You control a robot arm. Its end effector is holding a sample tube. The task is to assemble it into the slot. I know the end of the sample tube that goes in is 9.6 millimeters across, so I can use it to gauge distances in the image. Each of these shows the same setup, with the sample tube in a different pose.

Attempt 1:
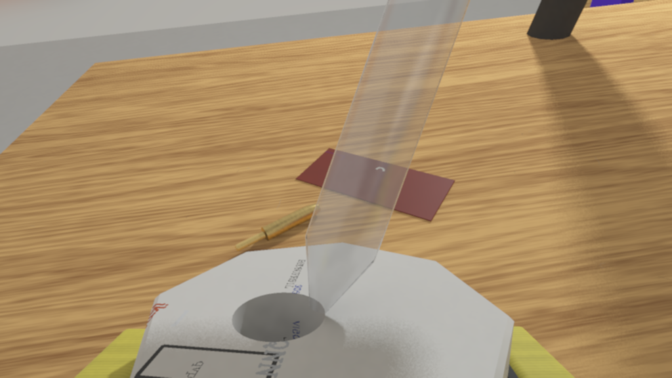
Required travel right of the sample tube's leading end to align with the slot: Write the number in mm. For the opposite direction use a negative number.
-5.1
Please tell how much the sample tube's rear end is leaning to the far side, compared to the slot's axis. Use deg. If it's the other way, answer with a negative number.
7
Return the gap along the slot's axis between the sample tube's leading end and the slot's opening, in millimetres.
1.0 mm

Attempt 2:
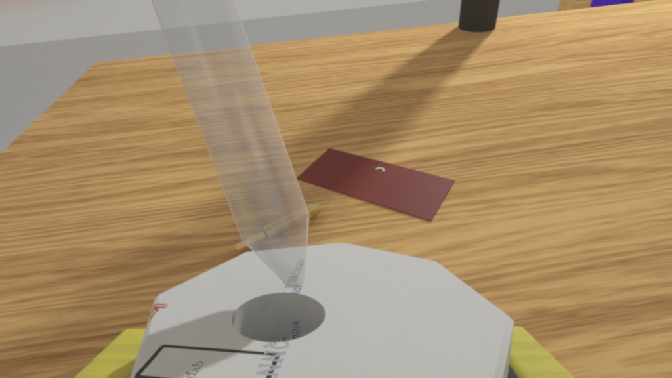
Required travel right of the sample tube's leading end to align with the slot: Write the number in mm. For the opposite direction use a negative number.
-2.4
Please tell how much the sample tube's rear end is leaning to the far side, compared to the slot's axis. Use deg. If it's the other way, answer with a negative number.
7
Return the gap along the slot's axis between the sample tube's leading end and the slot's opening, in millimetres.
2.7 mm

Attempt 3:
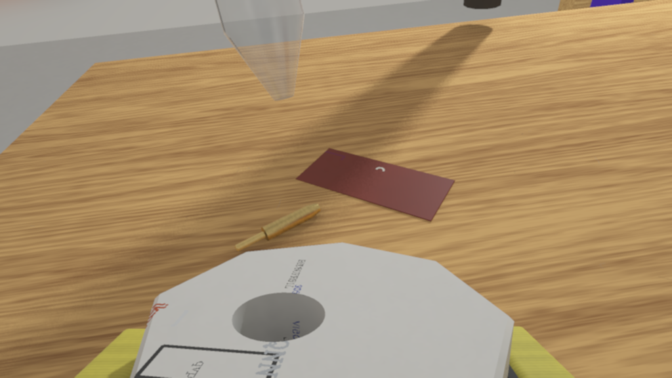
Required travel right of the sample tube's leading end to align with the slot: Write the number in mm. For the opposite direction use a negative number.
-1.3
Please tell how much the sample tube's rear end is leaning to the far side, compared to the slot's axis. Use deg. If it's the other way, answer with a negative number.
7
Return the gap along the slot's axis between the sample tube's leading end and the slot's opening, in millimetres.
28.0 mm

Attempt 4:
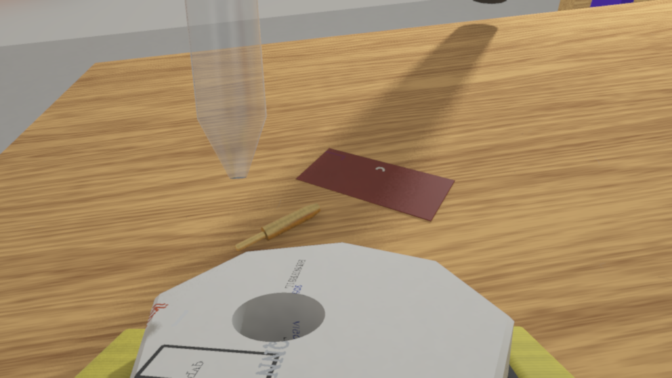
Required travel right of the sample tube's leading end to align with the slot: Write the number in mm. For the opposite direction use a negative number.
4.8
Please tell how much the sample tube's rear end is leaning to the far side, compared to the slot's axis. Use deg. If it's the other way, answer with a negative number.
4
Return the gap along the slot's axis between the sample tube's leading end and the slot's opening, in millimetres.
16.6 mm

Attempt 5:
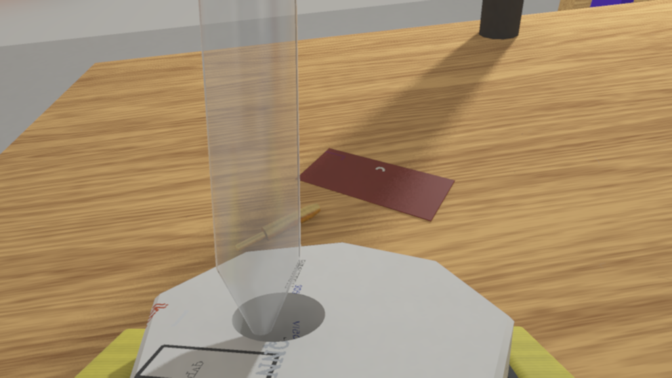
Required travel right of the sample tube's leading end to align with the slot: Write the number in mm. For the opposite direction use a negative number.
2.2
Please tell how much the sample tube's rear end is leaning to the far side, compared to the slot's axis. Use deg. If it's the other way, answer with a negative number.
0
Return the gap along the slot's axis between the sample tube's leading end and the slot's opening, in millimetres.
0.7 mm

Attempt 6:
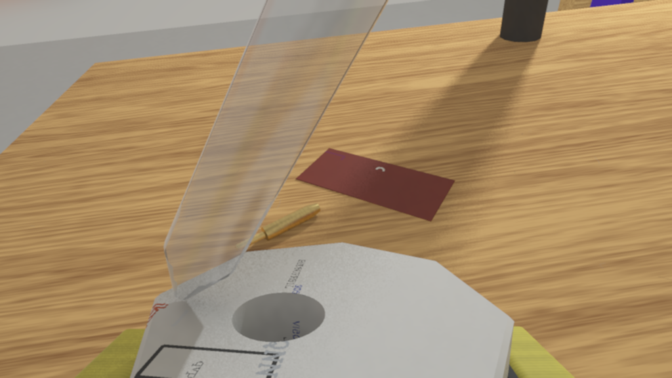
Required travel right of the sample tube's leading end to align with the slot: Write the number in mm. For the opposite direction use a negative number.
12.5
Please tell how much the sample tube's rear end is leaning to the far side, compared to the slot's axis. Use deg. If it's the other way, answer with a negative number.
-27
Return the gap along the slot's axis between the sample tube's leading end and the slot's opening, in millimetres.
1.3 mm

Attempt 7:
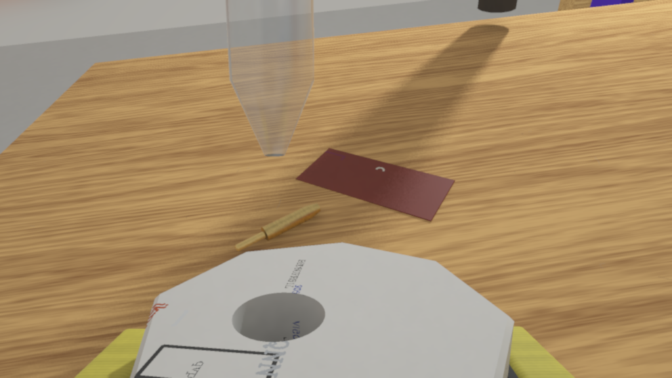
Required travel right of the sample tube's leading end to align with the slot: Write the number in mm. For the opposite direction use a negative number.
0.0
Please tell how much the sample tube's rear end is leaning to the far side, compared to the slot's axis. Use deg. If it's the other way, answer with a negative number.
0
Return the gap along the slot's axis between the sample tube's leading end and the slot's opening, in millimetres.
21.3 mm

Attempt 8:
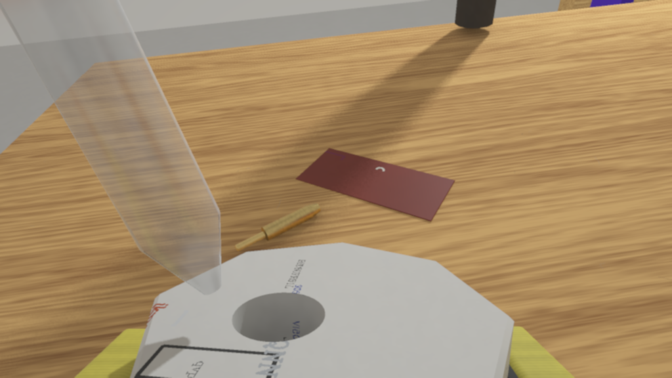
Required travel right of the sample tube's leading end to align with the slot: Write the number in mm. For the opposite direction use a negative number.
8.2
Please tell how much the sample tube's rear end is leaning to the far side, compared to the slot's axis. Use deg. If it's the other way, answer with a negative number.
-2
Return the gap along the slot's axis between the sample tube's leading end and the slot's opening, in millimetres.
5.0 mm
